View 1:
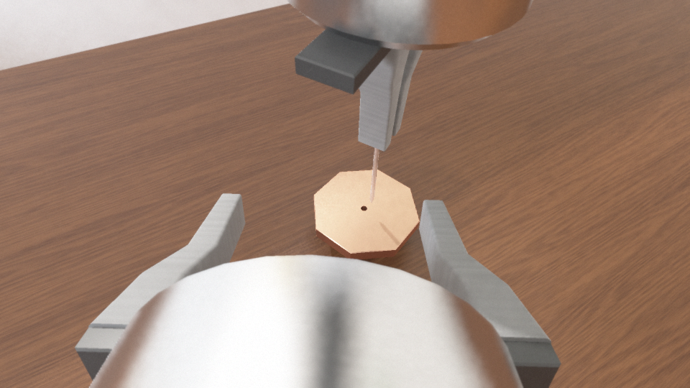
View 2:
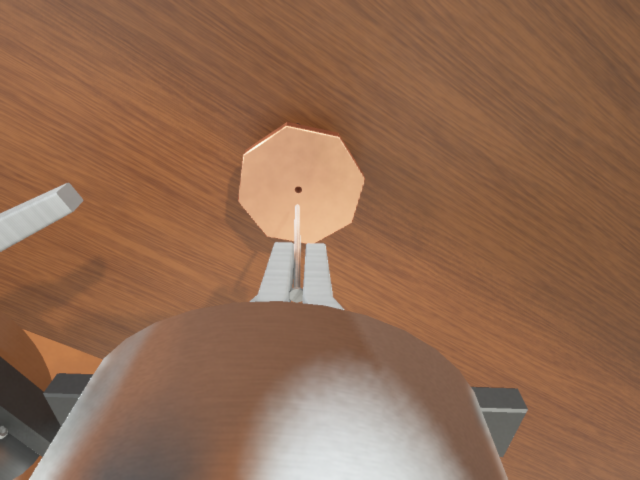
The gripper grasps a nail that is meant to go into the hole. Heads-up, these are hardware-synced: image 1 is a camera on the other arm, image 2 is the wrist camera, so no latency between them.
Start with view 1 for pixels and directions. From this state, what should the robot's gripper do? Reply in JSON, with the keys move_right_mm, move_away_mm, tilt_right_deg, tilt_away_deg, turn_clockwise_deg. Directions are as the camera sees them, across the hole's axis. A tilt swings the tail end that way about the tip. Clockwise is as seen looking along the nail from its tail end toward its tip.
{"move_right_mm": -3.8, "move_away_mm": 1.5, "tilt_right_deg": 1, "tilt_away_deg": -2, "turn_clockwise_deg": 0}
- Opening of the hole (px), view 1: (364, 208)
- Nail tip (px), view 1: (371, 203)
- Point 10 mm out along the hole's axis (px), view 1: (365, 197)
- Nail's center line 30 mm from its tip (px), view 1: (375, 163)
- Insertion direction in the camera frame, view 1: [-0.03, 0.63, 0.77]
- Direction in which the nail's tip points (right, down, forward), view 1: [-0.01, 0.66, 0.75]
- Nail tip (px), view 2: (297, 204)
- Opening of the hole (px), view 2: (298, 189)
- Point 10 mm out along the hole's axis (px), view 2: (297, 198)
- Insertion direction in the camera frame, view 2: [0.00, -0.51, 0.86]
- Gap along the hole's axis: 7.7 mm
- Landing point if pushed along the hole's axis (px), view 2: (298, 197)
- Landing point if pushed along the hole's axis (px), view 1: (370, 211)
